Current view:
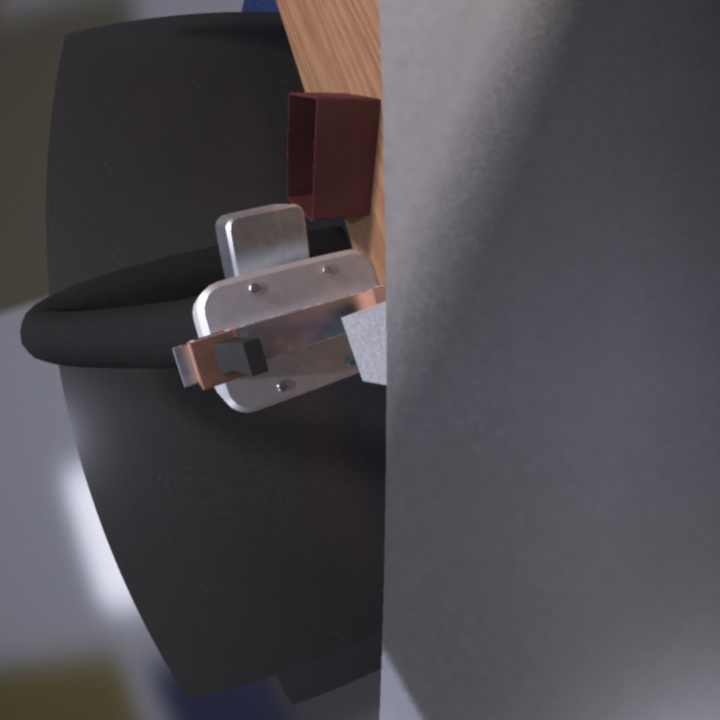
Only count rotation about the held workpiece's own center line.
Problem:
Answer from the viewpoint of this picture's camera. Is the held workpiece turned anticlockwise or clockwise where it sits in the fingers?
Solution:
Anticlockwise
